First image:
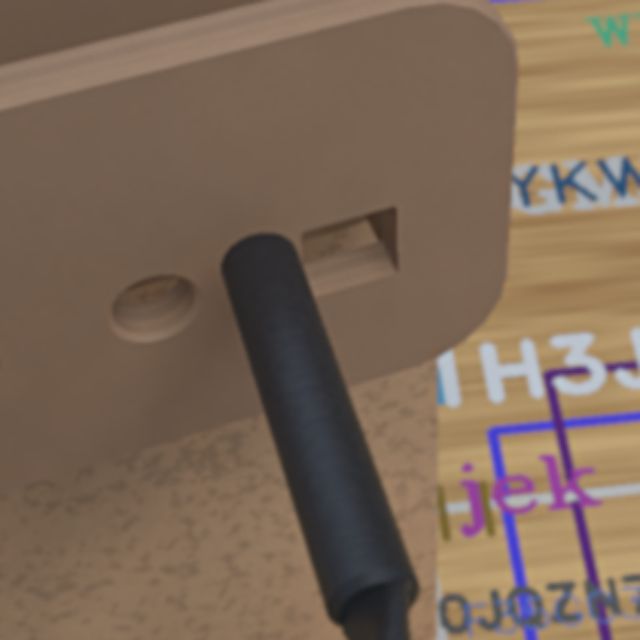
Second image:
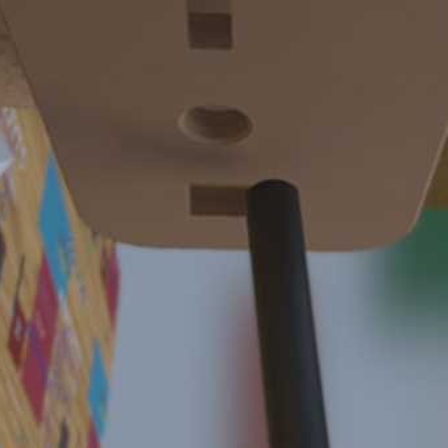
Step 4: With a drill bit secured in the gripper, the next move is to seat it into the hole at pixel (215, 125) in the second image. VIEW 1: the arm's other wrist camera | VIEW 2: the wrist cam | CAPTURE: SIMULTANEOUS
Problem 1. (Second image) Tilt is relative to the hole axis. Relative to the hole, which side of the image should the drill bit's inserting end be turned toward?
Right
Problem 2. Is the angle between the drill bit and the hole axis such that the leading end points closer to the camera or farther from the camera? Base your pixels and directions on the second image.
farther
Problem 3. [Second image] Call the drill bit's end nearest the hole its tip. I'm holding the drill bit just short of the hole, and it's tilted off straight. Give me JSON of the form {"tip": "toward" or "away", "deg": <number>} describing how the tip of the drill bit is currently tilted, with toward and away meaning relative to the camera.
{"tip": "away", "deg": 5}
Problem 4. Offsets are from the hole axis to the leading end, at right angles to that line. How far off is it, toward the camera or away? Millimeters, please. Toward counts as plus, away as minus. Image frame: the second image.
-7.8 mm
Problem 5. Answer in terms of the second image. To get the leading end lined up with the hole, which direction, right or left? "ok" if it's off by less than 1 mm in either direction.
left
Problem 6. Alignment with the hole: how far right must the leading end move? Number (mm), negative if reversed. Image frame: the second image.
-6.0
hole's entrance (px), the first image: [155, 309]
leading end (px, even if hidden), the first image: [257, 258]
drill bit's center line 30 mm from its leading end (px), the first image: [361, 564]
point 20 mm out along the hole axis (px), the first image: [229, 510]
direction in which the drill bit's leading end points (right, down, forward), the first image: [-0.28, -0.66, 0.70]
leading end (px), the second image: [270, 191]
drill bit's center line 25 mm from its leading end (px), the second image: [294, 407]
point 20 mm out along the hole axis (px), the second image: [209, 309]
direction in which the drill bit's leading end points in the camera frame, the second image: [-0.10, -0.92, 0.38]
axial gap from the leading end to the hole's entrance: 3.0 mm
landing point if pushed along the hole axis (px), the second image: [271, 166]
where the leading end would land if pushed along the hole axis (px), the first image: [246, 231]
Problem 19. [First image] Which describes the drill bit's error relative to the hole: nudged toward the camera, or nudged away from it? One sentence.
It's nudged toward the camera.
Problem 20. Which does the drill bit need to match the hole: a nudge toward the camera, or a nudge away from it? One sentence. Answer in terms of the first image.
It needs a nudge away from the camera.
